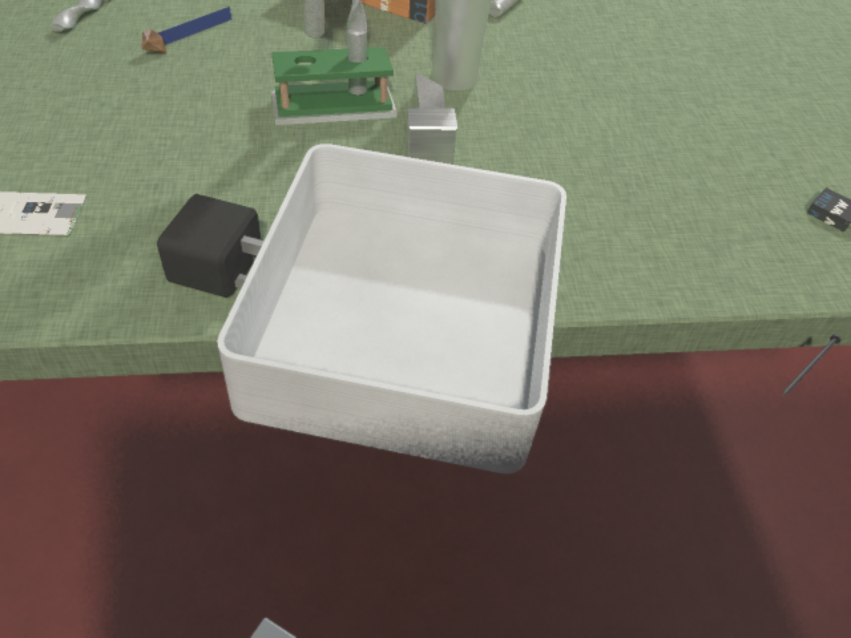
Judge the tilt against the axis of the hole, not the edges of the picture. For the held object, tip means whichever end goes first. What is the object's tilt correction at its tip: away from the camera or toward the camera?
The tip needs 9° toward the camera.
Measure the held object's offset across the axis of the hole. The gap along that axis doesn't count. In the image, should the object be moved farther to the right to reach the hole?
No
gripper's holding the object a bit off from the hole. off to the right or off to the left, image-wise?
to the right
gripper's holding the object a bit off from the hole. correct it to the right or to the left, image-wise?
to the left
